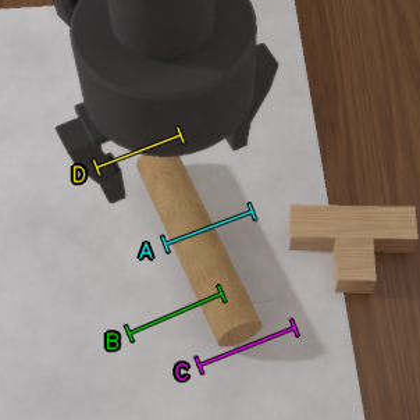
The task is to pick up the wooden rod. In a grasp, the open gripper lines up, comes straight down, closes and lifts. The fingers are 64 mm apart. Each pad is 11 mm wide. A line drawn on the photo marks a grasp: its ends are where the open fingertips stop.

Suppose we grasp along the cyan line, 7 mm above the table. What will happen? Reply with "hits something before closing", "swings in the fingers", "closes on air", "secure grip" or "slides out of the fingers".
secure grip
